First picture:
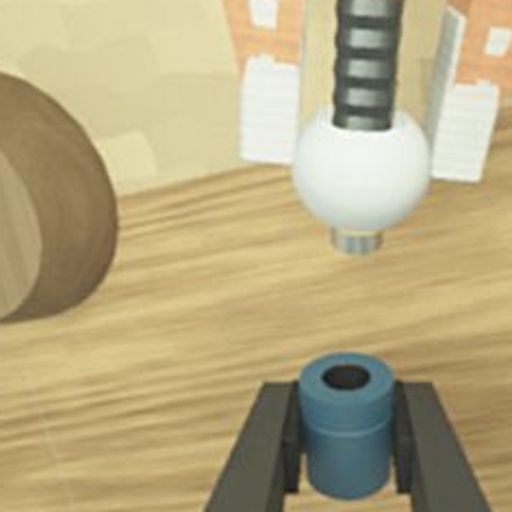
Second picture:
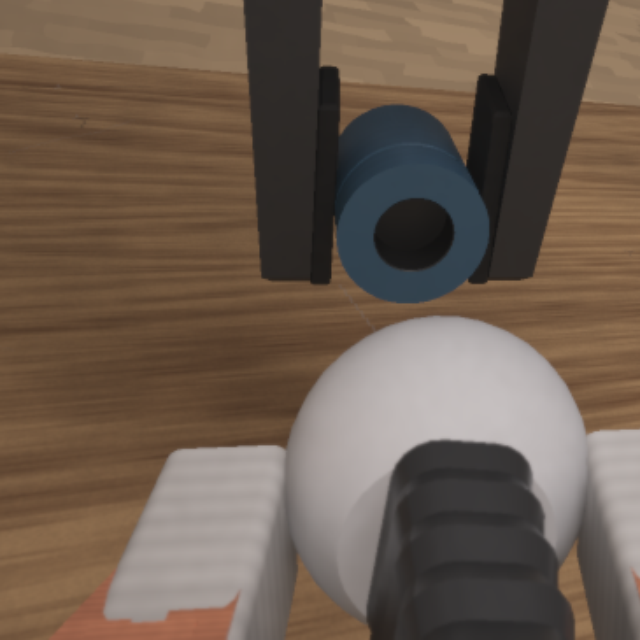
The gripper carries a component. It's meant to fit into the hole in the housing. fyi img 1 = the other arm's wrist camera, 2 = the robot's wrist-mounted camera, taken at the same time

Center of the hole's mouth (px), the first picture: (346, 376)
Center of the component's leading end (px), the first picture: (356, 243)
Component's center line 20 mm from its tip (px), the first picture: (364, 116)
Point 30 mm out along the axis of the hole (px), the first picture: (342, 221)
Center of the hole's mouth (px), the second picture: (414, 235)
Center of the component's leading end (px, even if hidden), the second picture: (426, 371)
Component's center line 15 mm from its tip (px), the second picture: (441, 491)
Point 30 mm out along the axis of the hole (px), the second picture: (458, 396)
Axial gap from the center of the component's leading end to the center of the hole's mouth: 26.1 mm
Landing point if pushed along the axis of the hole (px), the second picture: (396, 237)
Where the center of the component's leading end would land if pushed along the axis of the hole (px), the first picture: (357, 376)
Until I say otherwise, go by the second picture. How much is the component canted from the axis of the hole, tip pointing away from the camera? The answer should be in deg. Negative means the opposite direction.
4.1
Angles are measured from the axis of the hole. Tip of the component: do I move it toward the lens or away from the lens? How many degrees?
Toward the lens, 4.1°
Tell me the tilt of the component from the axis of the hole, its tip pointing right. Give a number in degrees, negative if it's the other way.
2.8
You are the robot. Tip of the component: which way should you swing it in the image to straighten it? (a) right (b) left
b
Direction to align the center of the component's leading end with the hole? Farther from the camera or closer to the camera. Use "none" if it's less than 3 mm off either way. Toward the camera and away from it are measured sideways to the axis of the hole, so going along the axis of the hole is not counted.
none
